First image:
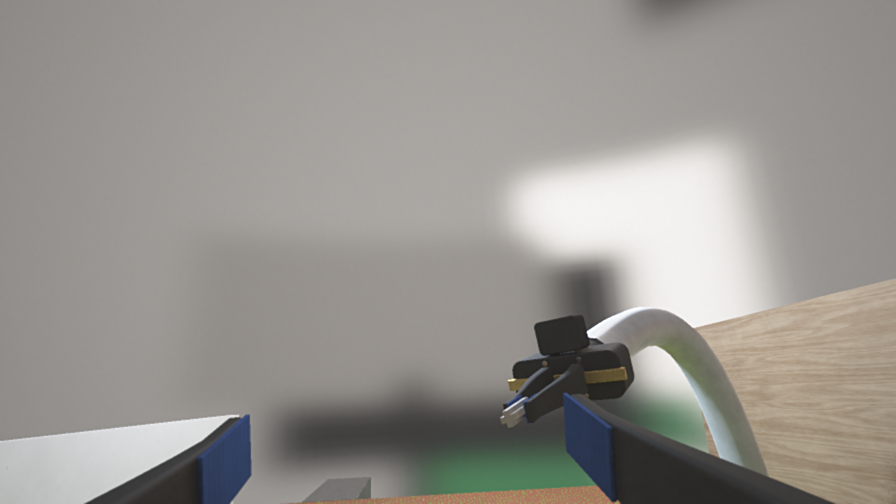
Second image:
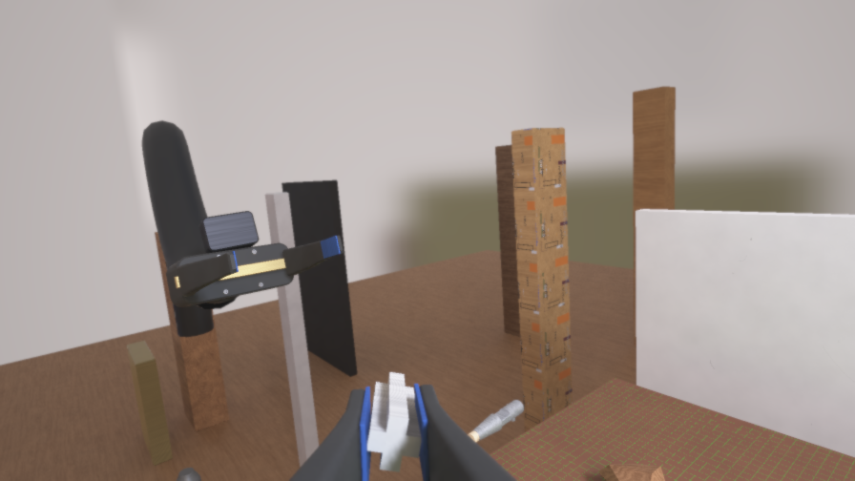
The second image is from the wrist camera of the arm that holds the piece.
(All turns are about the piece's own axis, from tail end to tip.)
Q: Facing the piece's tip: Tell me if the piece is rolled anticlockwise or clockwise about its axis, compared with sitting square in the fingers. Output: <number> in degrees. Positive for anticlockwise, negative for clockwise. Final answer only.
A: 12
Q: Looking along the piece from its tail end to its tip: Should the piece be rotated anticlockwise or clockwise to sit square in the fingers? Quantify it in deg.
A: Anticlockwise, 12°
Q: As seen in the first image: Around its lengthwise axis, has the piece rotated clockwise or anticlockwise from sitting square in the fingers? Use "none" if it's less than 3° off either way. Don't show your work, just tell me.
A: Anticlockwise
